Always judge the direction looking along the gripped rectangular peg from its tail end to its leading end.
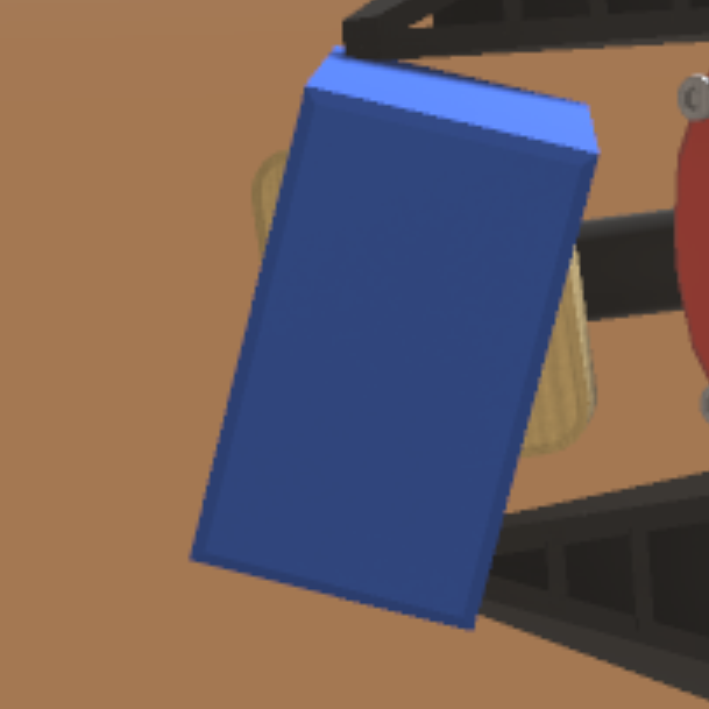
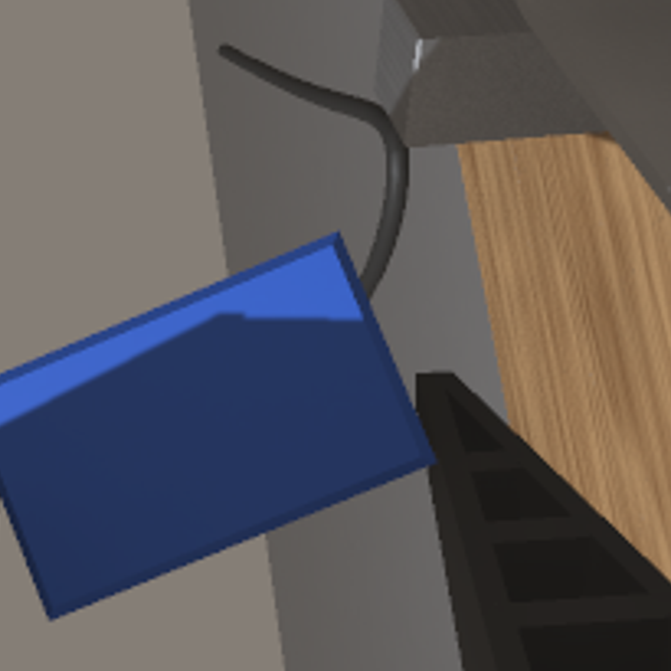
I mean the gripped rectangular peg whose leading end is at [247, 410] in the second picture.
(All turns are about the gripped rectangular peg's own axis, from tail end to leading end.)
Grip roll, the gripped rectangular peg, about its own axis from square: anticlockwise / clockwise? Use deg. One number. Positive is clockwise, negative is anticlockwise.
-19
